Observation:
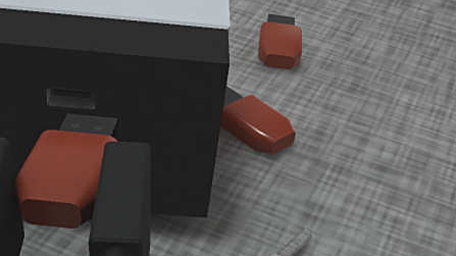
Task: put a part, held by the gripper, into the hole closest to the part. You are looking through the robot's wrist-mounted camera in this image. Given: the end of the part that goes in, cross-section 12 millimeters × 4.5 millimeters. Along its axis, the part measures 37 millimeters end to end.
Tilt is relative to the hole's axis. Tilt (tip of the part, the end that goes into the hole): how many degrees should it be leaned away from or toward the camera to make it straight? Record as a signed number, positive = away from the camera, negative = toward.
-5°
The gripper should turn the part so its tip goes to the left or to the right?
So the tip goes to the left.
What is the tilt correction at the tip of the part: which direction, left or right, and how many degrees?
Left, 7°
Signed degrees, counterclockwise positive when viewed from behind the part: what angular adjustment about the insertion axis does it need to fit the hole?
-3
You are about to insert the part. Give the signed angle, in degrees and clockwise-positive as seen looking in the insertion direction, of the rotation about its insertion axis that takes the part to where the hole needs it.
+3°
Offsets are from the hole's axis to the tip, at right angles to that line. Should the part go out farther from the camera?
Yes
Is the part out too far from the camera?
No
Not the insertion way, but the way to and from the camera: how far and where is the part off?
10 mm too close to the camera
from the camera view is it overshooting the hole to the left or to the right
to the right
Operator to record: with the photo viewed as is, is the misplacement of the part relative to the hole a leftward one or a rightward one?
Rightward
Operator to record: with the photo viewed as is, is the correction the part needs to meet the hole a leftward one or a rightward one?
Leftward
